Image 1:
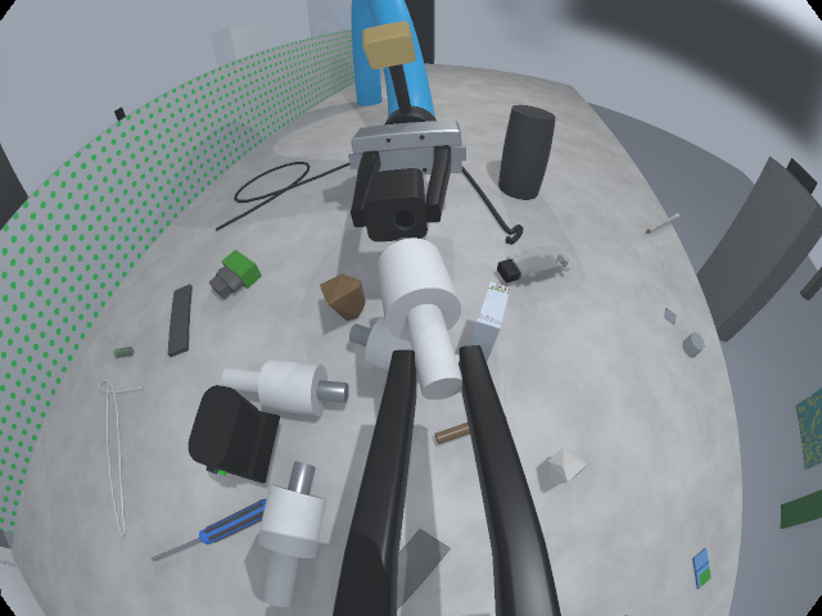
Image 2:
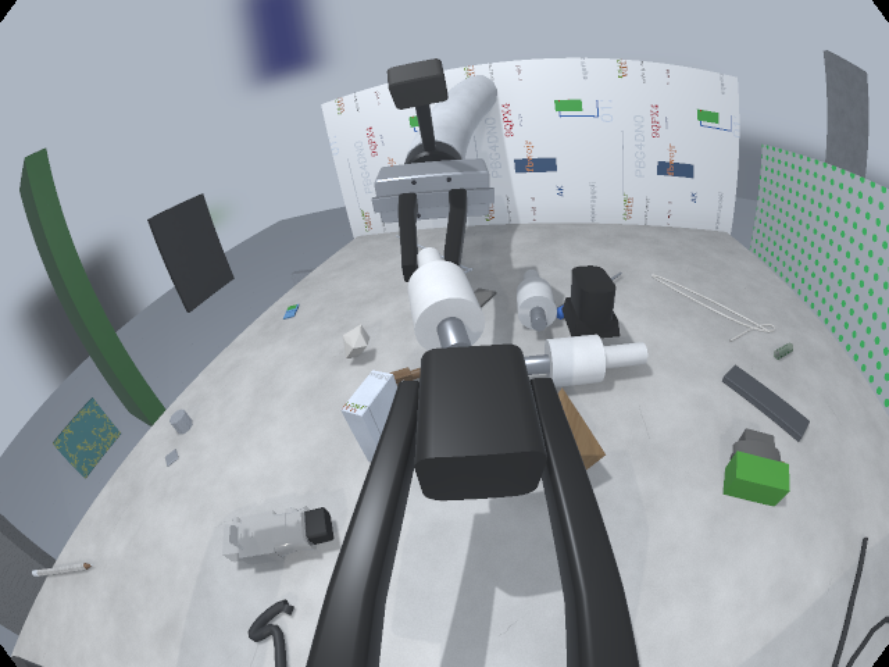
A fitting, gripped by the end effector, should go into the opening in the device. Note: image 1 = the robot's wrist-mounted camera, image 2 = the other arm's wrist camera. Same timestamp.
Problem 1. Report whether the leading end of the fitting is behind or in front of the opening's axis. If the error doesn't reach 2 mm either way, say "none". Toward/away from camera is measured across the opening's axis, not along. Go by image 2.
Behind

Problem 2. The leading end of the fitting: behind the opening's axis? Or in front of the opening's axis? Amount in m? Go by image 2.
Behind, 0.0064 m

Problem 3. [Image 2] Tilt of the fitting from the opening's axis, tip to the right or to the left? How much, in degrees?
Right, 10°

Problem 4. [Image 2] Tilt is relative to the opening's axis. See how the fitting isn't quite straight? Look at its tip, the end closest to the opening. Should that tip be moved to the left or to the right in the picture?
Left
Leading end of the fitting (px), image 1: x=404, y=246
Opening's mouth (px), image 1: x=404, y=219
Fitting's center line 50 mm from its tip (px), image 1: x=419, y=300
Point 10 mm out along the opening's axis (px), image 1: x=404, y=227
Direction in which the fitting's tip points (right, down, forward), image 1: [-0.17, -0.71, 0.68]
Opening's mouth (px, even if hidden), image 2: x=457, y=377
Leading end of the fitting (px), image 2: x=458, y=353
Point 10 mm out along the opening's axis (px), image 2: x=457, y=360
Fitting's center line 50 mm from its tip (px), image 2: x=441, y=297
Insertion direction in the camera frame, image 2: [0.00, 0.64, -0.77]
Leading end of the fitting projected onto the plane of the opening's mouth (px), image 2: x=460, y=386
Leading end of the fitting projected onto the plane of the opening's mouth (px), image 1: x=405, y=227
